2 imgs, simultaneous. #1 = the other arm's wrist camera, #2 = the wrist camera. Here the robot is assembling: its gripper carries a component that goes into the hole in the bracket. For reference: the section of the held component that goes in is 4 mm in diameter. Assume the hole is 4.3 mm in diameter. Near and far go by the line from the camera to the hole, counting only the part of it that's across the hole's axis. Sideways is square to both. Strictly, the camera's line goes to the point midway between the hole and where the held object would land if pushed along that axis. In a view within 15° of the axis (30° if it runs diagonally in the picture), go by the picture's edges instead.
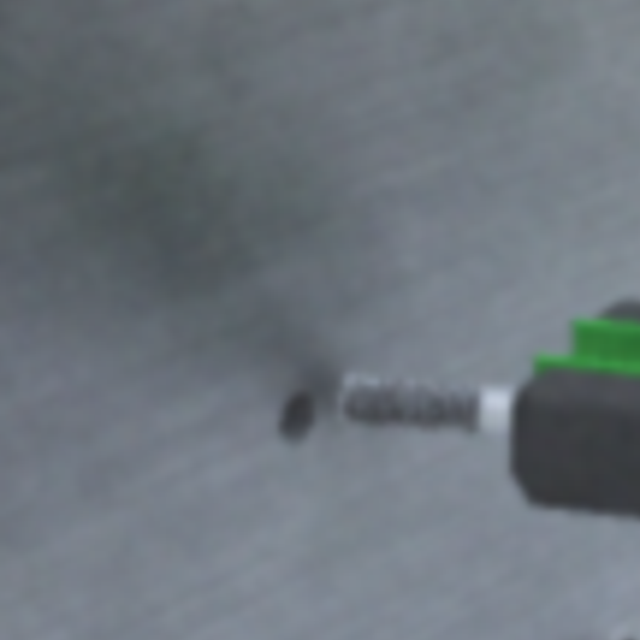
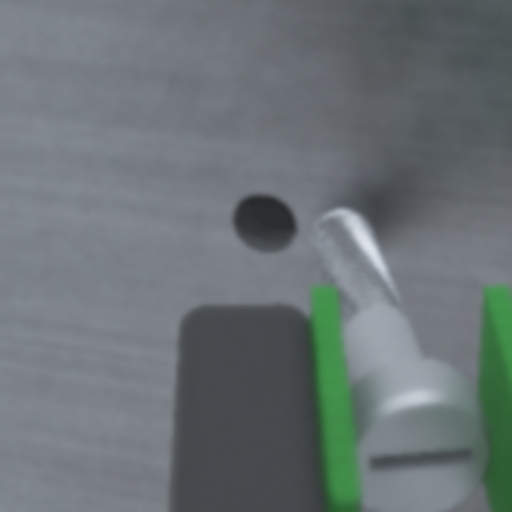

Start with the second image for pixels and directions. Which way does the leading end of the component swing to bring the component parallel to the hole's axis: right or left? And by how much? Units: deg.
Right, 21 degrees
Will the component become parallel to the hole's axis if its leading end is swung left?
No
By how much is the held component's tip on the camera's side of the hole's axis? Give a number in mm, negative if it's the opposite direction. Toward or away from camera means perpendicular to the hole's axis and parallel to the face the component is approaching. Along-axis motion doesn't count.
2.2
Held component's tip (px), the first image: [347, 399]
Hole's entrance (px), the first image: [297, 419]
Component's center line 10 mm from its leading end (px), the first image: [471, 410]
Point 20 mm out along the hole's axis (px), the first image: [506, 475]
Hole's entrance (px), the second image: [264, 223]
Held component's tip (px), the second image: [340, 236]
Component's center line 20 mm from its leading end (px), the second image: [410, 432]
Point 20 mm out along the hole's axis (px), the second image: [165, 402]
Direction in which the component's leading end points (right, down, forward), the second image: [-0.13, -0.37, 0.92]
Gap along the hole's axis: 0.8 mm
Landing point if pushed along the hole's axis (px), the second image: [343, 230]
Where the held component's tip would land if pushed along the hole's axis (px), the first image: [339, 397]
